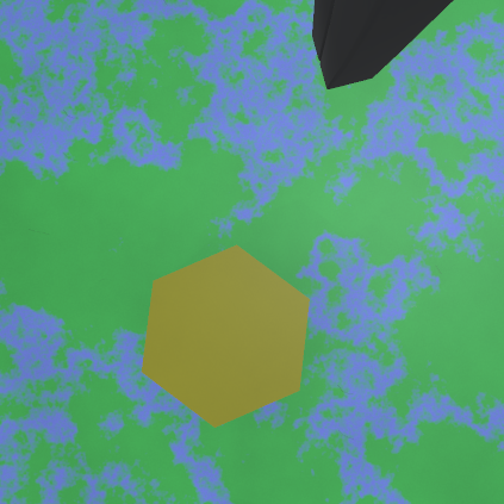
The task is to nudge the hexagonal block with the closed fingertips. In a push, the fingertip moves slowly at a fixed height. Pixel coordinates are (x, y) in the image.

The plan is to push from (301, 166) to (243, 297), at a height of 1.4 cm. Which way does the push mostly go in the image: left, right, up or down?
down

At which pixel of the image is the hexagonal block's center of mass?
(227, 333)

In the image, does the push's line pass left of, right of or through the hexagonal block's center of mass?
Through it

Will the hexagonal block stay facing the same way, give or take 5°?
Yes.
